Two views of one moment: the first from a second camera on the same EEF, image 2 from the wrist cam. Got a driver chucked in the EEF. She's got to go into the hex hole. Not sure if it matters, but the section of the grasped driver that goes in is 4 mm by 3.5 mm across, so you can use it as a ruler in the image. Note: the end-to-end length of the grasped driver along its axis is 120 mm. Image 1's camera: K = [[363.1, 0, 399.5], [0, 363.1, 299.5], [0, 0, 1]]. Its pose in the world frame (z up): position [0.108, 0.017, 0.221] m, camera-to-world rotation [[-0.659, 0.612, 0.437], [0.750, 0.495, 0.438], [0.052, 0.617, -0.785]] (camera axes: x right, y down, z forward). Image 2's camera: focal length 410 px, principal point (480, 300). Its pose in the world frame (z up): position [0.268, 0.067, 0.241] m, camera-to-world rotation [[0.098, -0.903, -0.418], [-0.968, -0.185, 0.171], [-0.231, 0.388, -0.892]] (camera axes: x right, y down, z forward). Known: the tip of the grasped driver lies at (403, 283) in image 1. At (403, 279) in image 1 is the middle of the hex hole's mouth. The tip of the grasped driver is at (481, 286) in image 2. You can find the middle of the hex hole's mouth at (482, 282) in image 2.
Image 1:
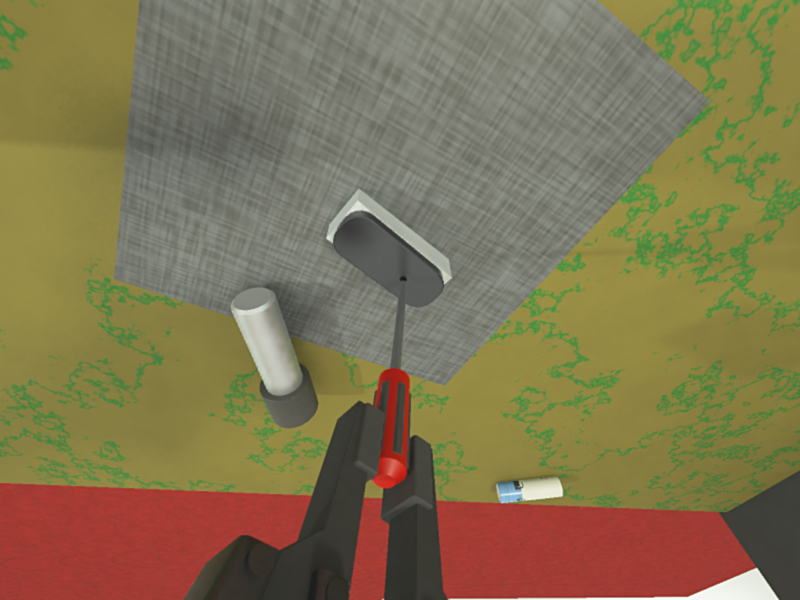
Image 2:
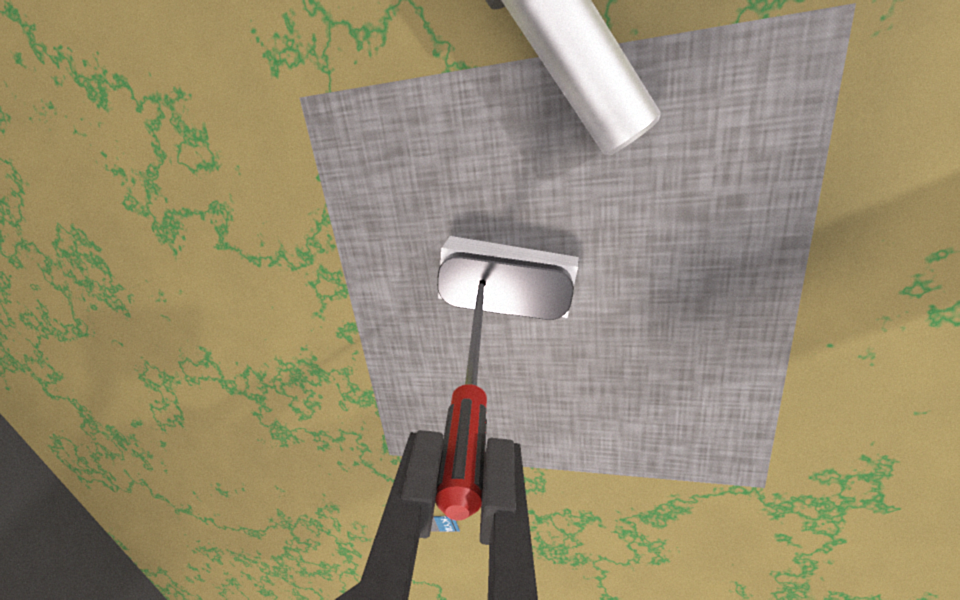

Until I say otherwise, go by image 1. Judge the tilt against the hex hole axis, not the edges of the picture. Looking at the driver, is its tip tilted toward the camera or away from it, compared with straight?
away

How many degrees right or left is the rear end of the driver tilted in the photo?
2° left.

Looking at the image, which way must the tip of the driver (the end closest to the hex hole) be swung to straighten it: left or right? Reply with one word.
left

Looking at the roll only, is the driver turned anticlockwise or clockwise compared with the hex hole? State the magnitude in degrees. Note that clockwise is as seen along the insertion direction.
Unclear from this view: somewhere between 18° clockwise and 13° anticlockwise. A closer look or another angle would help.

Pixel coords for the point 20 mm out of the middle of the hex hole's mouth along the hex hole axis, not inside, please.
(402, 299)

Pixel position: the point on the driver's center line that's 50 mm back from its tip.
(398, 333)

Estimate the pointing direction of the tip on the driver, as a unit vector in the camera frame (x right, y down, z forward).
[0.05, -0.47, 0.88]

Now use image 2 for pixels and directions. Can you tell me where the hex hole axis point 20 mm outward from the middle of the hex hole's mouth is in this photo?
(476, 298)

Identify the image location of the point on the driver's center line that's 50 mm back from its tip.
(475, 344)

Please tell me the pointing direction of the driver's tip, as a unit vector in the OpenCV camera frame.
[0.05, -0.47, 0.88]

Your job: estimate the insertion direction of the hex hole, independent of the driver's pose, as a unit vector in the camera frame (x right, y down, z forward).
[0.14, -0.40, 0.90]

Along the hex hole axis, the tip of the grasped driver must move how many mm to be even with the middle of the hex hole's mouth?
4.8 mm

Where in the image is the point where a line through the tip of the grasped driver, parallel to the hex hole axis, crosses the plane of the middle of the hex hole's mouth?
(482, 283)

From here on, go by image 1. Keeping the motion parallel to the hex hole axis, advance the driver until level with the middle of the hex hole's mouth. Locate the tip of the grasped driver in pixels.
(403, 279)

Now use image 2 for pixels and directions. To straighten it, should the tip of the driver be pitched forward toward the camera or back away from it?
The tip should be pitched back away from the camera.

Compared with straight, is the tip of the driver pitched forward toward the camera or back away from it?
The tip is pitched forward toward the camera.
